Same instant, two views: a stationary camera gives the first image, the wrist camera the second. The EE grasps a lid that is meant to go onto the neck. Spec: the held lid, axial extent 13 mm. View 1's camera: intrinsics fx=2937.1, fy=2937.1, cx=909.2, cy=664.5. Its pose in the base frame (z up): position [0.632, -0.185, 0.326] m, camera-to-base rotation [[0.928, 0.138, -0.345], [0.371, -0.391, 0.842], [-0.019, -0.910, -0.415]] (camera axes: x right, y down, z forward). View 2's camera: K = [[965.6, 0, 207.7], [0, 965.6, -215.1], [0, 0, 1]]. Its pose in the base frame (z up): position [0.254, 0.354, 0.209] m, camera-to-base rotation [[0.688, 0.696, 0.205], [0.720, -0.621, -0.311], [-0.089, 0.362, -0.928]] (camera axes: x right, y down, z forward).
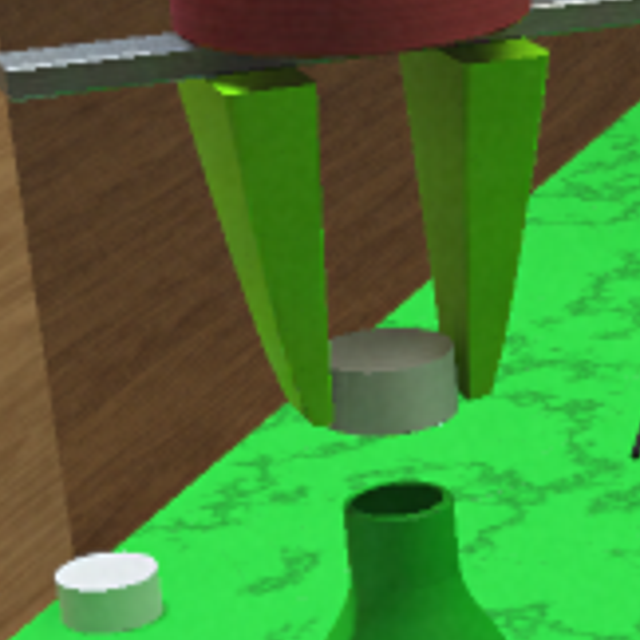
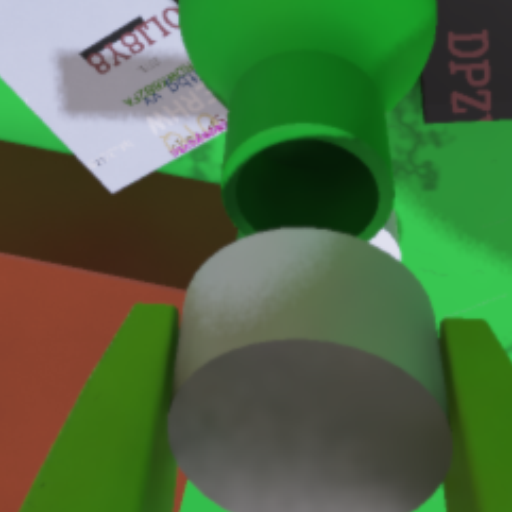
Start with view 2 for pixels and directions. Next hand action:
It's lined up and straight, so push it straight on.
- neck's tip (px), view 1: (397,499)
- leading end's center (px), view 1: (389,413)
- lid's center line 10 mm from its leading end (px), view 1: (384,365)
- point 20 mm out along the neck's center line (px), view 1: (388,406)
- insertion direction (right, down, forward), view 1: [0.02, 0.91, 0.41]
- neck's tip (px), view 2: (306,195)
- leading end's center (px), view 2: (307,322)
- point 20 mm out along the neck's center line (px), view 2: (307,334)
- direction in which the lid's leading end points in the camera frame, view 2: [0.10, -0.36, 0.93]
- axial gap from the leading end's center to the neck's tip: 18.5 mm
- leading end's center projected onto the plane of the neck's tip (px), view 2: (306,195)
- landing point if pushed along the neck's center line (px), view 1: (397,499)
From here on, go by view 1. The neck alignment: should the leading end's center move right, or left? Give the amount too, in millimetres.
0.0 mm
